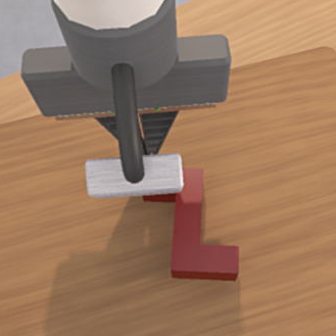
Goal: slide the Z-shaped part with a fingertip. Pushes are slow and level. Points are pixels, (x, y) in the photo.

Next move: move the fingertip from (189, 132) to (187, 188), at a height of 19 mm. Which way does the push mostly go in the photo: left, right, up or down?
down

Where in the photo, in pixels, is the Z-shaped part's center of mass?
(188, 222)

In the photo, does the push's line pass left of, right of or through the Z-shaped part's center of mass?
Through it

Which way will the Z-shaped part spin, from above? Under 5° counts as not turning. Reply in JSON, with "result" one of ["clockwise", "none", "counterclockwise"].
{"result": "none"}
